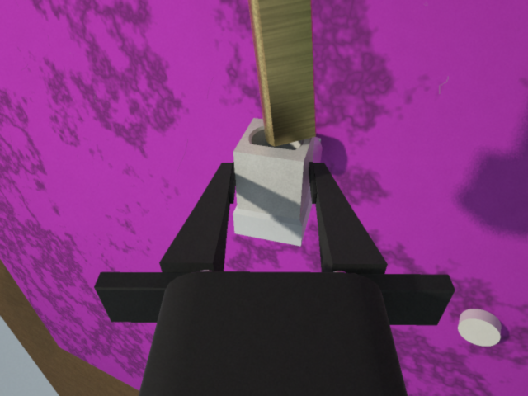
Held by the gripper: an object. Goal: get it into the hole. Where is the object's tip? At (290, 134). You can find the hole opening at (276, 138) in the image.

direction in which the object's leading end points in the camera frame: [0.11, 0.78, 0.61]
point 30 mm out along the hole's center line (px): (277, 62)
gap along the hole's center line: 2.6 mm
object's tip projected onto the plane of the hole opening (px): (290, 140)
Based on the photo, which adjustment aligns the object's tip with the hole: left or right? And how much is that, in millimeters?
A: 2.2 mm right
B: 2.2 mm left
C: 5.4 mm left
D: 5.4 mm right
C
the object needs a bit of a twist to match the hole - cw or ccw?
cw
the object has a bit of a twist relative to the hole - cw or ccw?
ccw
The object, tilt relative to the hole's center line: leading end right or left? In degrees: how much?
right, 6°
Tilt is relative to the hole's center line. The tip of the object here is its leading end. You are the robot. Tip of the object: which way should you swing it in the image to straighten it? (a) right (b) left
b
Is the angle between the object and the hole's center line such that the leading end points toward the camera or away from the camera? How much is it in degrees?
toward, 1°
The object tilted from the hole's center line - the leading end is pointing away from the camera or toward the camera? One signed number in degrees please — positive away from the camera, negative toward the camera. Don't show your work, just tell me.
-1
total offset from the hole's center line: 5.7 mm
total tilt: 6°
